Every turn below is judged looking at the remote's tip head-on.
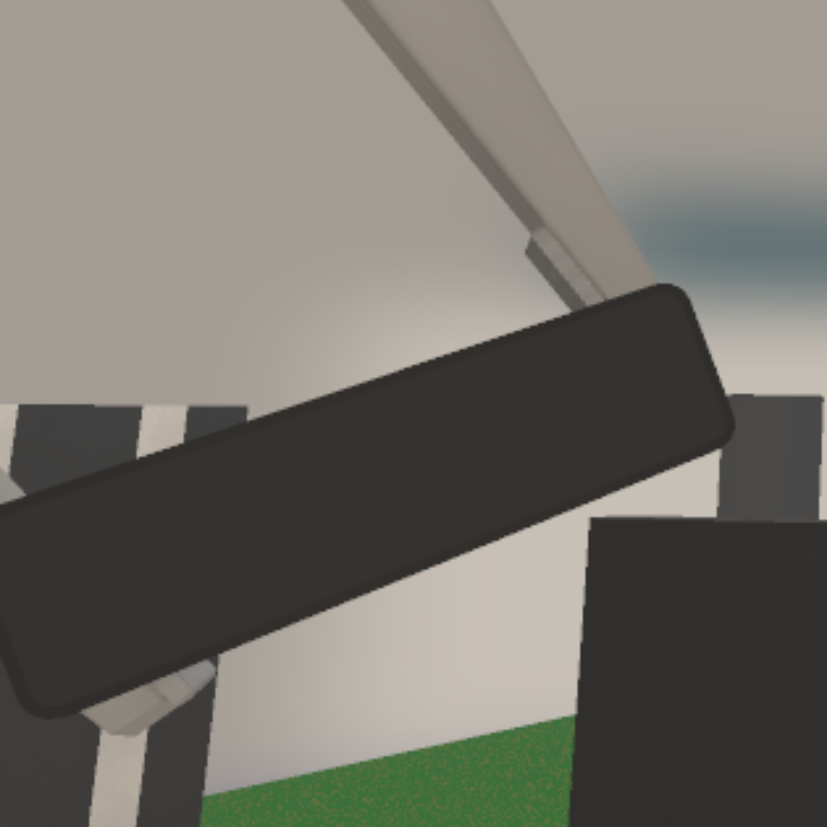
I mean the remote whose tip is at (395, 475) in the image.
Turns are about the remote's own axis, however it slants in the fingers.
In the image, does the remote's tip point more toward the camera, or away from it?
Toward
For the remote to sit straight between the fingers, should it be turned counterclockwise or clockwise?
Counterclockwise
